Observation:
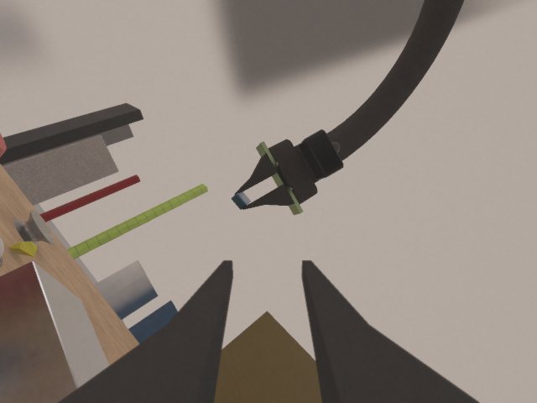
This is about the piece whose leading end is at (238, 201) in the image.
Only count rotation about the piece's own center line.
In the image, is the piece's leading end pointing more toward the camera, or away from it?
Toward
